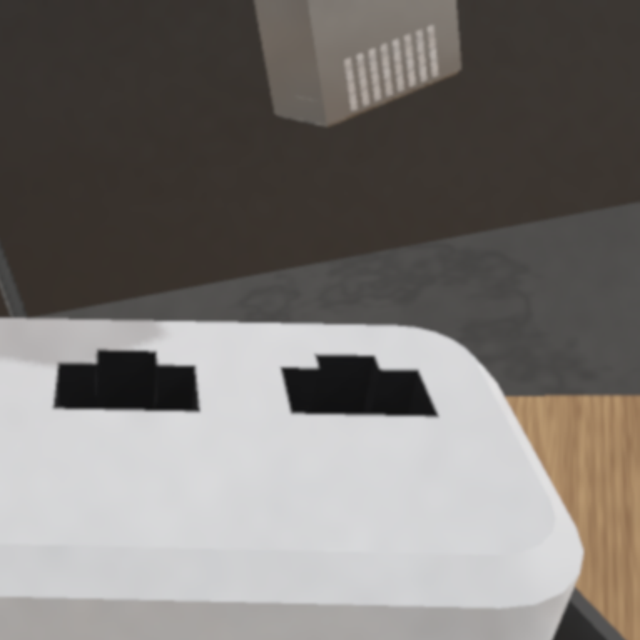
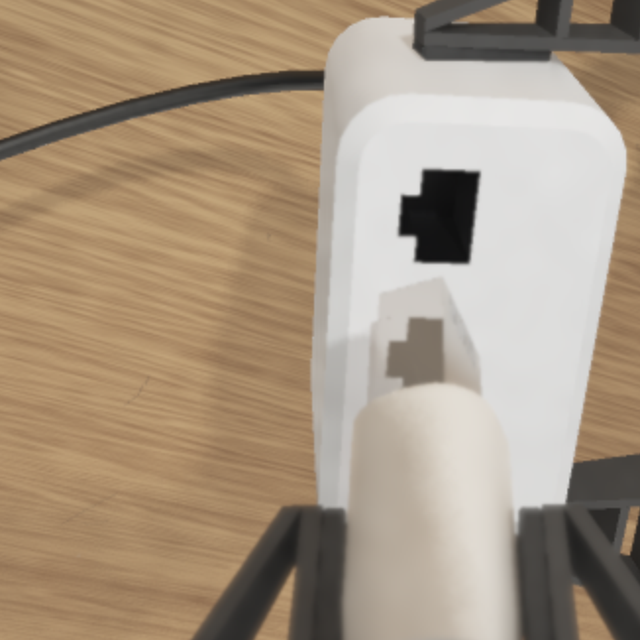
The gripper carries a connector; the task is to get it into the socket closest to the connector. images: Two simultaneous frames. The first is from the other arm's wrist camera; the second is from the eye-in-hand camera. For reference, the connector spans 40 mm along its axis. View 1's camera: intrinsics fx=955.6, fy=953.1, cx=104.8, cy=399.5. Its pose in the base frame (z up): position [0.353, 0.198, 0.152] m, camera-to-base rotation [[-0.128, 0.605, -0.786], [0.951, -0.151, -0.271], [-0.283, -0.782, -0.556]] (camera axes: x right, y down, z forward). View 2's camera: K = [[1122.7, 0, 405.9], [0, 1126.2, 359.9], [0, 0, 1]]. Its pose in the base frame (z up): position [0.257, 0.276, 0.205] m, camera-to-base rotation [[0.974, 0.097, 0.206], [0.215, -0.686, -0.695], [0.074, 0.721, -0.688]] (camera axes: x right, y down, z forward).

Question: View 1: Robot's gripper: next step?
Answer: Swing the connector's tail end 16.6° to the right, pivoting on its tip. Turn it 26.0° clockwise, as seen from its tail end. Shift the connector 3 mm to the right and 4 mm toward the viewer. Then guide it straight in.
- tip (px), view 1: [366, 95]
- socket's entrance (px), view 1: [356, 391]
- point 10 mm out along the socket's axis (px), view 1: [377, 285]
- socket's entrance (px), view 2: [446, 217]
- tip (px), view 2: [430, 324]
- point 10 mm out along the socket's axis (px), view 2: [458, 252]
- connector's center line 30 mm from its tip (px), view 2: [432, 575]
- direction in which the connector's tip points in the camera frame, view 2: [0.01, -0.70, 0.71]
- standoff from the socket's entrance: 23 mm
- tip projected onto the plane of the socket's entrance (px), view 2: [407, 233]
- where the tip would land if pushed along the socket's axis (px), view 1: [321, 361]
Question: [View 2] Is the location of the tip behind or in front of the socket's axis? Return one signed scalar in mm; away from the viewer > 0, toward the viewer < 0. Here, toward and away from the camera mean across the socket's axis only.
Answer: 1
